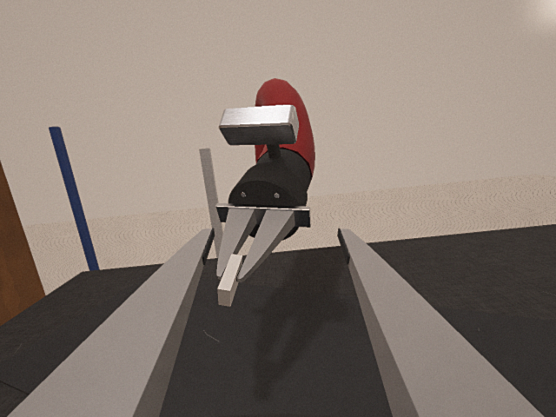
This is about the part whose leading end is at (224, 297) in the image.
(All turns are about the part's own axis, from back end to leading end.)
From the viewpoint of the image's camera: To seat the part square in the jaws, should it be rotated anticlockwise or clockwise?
anticlockwise
